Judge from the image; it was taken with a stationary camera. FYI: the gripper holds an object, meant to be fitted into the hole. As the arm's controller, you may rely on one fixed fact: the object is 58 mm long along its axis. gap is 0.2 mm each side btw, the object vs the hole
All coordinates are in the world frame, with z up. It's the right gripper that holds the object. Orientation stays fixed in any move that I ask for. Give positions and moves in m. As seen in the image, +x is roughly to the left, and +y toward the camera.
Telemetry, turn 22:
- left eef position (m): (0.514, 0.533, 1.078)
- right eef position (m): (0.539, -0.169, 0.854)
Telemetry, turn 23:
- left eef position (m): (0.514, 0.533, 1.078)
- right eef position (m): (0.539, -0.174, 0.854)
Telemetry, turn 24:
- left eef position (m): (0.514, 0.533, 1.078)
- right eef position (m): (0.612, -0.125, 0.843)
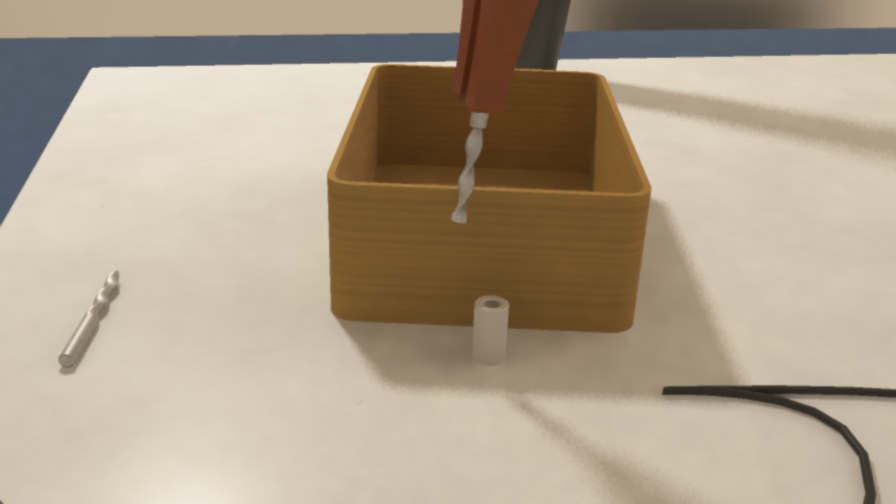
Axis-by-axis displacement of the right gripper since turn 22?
(0.073, 0.044, -0.011)
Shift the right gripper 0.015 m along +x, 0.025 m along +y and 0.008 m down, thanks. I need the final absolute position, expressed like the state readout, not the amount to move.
(0.627, -0.100, 0.835)
